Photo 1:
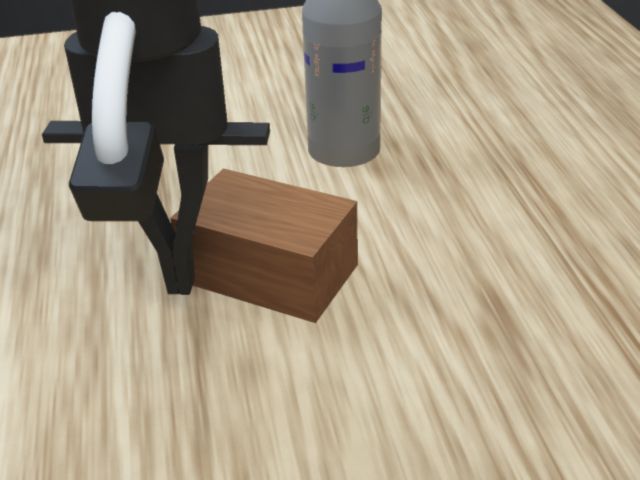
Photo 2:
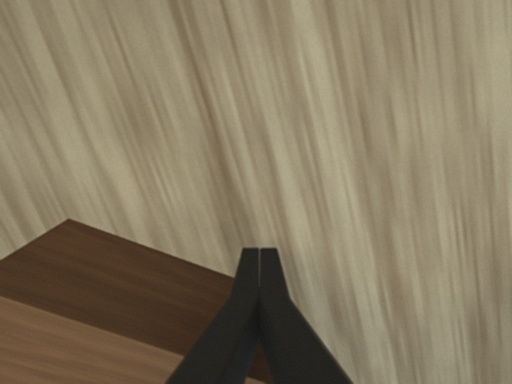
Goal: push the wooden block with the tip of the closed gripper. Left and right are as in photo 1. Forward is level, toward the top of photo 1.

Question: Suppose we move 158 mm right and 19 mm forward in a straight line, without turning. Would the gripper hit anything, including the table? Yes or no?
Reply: Yes
